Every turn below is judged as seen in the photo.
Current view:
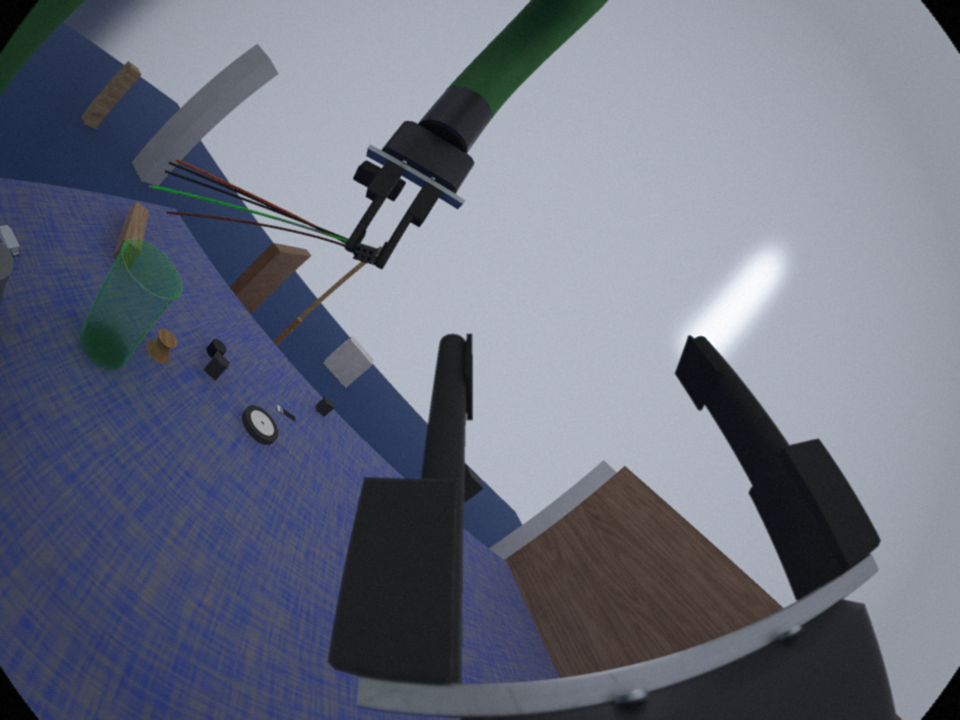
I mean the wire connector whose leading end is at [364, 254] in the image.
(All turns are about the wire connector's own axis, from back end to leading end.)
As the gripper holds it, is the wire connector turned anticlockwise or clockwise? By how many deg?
Anticlockwise, 11°
